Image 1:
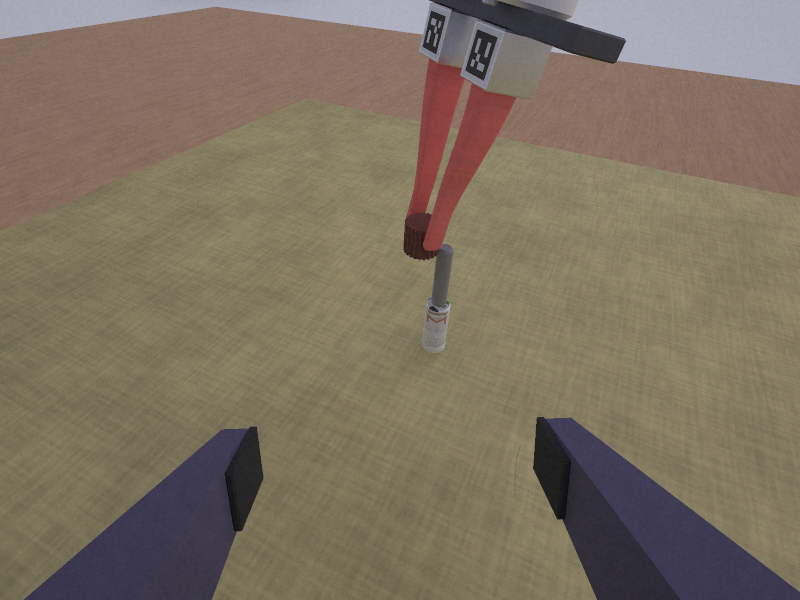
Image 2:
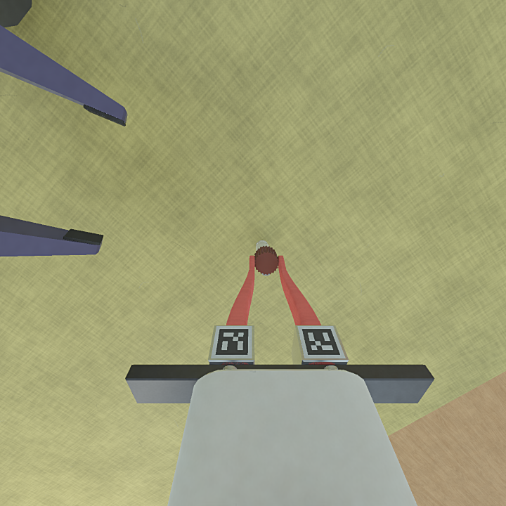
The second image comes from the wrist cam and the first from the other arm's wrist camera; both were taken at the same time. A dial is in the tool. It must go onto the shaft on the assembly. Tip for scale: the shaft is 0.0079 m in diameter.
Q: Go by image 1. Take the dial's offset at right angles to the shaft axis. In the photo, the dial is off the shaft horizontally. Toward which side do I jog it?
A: The right side

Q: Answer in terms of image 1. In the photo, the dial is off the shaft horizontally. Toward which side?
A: The left side

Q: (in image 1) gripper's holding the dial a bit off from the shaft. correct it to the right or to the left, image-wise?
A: to the right

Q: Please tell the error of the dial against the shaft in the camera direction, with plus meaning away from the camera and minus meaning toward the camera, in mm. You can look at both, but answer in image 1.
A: -7 mm
